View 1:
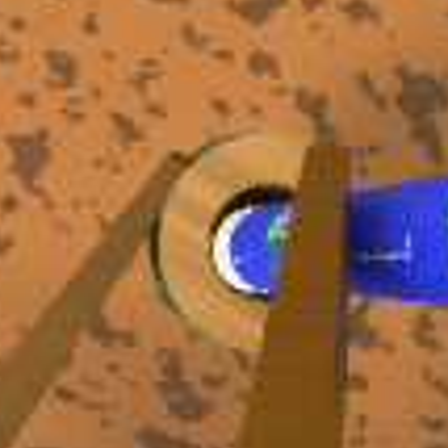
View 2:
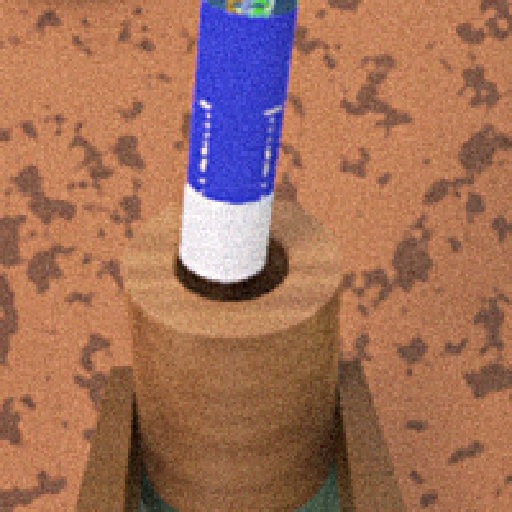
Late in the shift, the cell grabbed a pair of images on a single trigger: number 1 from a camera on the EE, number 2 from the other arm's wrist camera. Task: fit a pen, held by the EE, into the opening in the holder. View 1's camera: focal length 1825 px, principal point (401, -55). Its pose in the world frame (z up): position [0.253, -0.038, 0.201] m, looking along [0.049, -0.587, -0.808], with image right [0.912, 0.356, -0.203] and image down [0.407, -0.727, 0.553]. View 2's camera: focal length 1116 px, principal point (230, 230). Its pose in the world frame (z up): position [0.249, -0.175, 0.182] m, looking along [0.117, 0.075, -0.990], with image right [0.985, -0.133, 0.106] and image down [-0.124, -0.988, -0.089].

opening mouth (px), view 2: (232, 260)

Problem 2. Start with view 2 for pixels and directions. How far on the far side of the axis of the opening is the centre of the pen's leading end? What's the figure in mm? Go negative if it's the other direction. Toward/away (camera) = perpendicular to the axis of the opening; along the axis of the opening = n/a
-1.4

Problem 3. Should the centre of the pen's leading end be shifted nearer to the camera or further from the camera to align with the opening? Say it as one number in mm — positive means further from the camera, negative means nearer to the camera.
1.4

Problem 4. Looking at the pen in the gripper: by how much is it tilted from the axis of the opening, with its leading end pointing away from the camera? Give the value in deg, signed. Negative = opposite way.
-6

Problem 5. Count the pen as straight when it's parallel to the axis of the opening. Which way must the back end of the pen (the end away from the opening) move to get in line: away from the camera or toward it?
Toward it
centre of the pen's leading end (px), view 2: (221, 264)
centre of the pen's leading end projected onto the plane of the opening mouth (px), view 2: (222, 270)

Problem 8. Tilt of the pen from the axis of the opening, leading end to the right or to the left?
left

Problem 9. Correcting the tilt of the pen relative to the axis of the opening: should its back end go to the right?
no
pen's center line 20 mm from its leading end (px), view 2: (242, 73)
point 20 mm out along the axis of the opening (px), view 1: (279, 244)
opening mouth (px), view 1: (268, 241)
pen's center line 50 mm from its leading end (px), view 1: (385, 242)

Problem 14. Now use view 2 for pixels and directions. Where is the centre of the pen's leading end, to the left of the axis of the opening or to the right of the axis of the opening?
left

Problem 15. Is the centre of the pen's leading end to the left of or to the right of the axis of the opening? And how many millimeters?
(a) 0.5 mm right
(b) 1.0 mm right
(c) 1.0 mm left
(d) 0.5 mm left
c
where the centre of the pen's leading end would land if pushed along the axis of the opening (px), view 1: (252, 249)
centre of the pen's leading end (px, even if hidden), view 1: (252, 249)
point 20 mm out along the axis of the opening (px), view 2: (227, 83)

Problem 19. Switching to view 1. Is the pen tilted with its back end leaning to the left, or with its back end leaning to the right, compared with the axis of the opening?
right

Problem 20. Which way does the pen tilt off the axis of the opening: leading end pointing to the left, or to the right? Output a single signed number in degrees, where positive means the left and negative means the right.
9

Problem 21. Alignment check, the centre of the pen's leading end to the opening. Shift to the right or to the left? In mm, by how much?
right, 1.6 mm
